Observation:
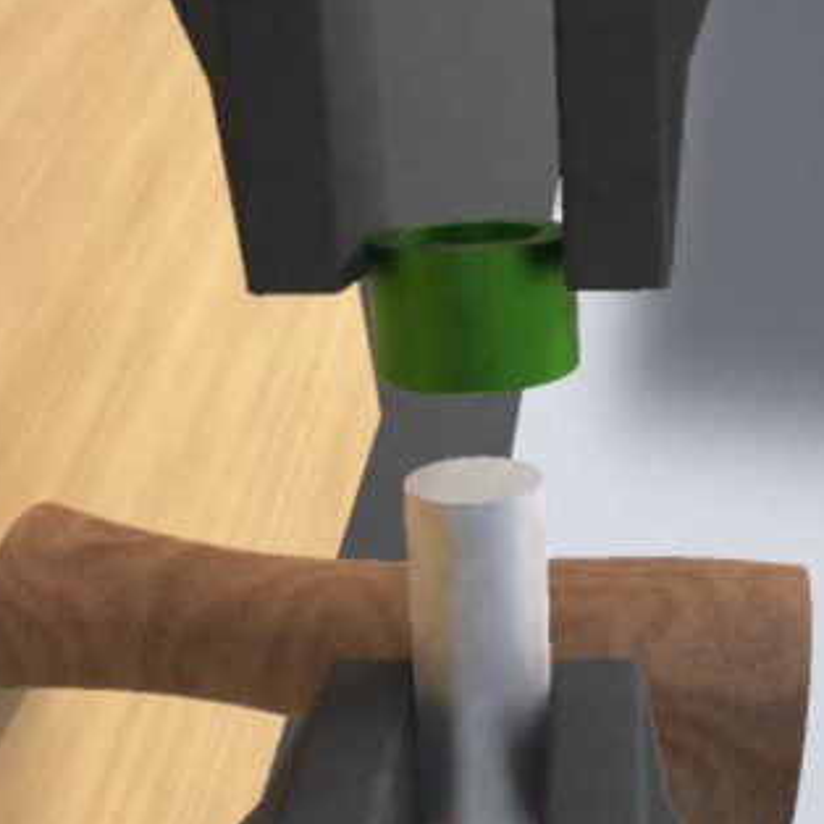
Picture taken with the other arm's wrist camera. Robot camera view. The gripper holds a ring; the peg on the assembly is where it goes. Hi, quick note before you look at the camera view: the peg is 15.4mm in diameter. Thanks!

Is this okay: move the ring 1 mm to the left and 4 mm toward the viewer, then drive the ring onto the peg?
Yes. It's already straight, so go ahead.
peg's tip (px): [474, 479]
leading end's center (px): [478, 367]
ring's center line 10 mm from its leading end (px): [473, 278]
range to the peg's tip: 13.6 cm
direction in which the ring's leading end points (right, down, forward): [0.04, 0.97, 0.23]
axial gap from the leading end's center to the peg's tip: 12 mm
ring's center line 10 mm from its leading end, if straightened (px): [475, 278]
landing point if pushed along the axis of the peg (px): [482, 465]
